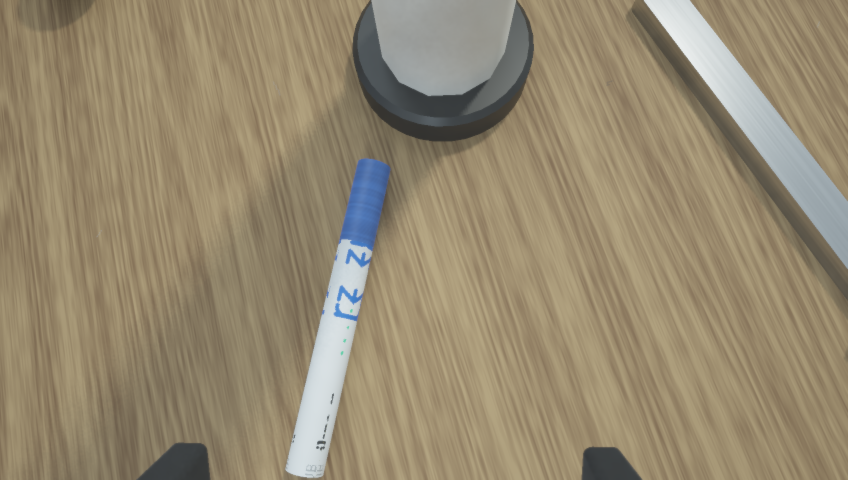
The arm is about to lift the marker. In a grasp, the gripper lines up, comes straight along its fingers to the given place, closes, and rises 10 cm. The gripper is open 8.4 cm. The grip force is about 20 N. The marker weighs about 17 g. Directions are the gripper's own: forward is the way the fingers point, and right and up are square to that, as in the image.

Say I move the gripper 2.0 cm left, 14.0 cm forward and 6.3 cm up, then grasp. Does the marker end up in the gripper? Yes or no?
Yes
